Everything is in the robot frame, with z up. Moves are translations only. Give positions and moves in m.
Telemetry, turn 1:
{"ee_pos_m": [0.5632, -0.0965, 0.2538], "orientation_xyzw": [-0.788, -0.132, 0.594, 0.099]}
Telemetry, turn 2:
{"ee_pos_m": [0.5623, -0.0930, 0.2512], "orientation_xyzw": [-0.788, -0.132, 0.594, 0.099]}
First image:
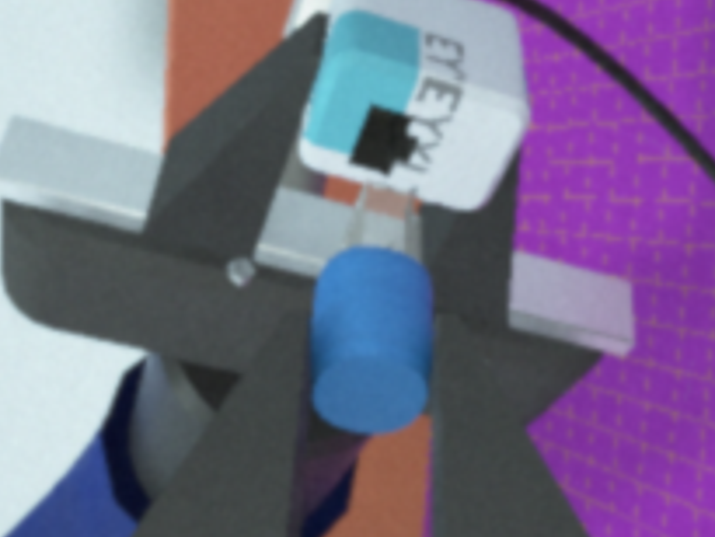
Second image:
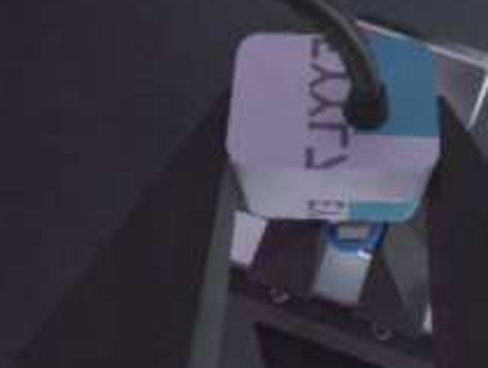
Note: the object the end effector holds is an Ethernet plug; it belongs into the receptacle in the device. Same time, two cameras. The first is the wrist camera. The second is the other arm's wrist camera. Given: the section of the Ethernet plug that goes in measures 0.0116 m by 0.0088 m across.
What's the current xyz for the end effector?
[0.5623, -0.0930, 0.2512]

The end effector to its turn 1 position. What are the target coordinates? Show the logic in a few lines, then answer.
Now at [0.5623, -0.0930, 0.2512]
Move by [0.0009, -0.0035, 0.0026]
x: 0.5623 + 0.0009 = 0.5632
y: -0.0930 - 0.0035 = -0.0965
z: 0.2512 + 0.0026 = 0.2538
=> [0.5632, -0.0965, 0.2538]
